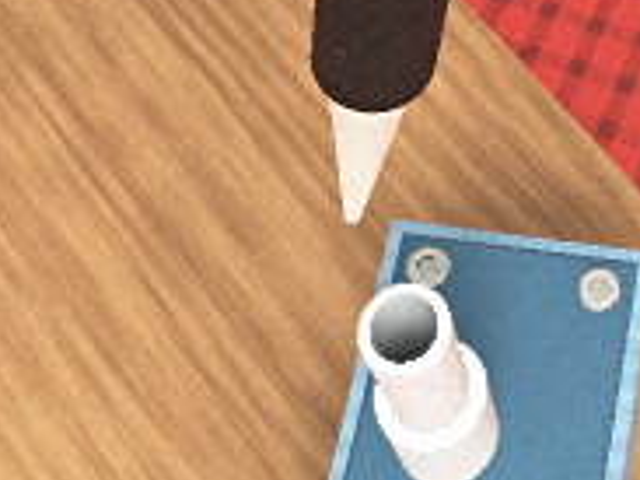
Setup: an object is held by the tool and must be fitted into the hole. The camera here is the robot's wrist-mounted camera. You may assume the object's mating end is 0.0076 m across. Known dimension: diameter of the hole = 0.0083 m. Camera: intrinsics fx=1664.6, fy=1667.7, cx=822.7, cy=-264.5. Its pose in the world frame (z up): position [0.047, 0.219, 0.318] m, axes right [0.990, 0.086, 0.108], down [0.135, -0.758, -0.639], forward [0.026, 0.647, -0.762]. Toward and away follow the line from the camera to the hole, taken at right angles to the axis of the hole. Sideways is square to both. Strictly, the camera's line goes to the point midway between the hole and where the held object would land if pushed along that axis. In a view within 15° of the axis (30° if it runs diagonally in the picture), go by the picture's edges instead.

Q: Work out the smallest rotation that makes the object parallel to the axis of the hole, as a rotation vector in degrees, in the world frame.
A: [6, -9, -1]
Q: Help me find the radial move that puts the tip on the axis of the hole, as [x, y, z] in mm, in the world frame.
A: [-0.1, 0.8, 0.1]
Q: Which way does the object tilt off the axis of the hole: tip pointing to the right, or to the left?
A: Left
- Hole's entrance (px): [404, 327]
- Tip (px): [352, 215]
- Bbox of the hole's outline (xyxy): [368, 292, 439, 363]
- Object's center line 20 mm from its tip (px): [364, 125]
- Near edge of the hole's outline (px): [417, 359]
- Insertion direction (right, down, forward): [-0.10, 0.56, 0.82]
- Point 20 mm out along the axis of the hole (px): [383, 279]
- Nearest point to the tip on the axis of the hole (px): [353, 207]
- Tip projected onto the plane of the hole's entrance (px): [403, 335]
